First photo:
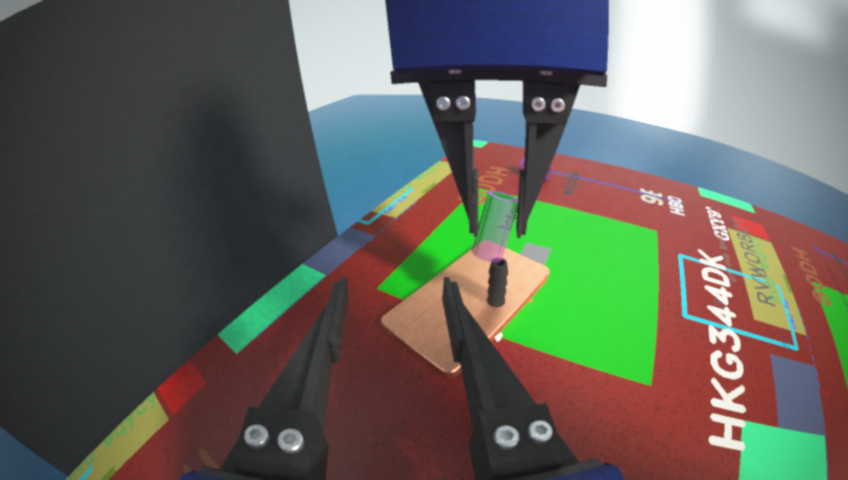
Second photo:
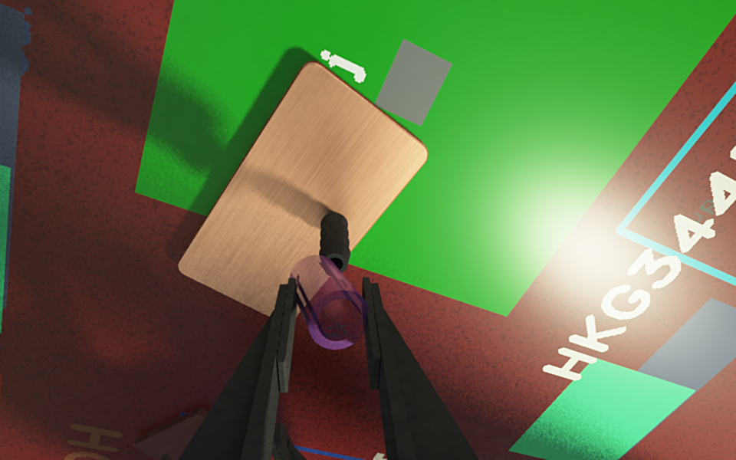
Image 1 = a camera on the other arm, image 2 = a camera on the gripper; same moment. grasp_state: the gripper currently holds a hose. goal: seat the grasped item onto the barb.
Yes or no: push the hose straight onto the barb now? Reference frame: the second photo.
No. Tilt the hose's rear end 14° to the left and 15° away from the viewer, pivoting on its leading end. Move the hose 7 mm to the right and 2 mm toward the viewer. Then guide it straight on.
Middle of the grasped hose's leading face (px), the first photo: (486,255)
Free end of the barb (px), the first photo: (499,262)
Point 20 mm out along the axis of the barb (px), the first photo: (501,231)
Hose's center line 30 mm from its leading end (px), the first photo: (502,201)
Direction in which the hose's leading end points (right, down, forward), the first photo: [-0.20, 0.90, 0.39]
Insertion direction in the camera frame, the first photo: [0.08, 0.81, 0.58]
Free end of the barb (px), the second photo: (335,264)
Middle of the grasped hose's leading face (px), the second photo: (314,278)
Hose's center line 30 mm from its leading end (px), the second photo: (337,315)
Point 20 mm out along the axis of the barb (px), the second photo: (335,300)
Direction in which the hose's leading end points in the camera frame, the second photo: [-0.32, -0.23, 0.92]
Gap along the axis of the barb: 6 mm
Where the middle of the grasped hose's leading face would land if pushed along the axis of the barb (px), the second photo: (314,268)
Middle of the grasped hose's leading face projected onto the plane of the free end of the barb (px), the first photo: (486,263)
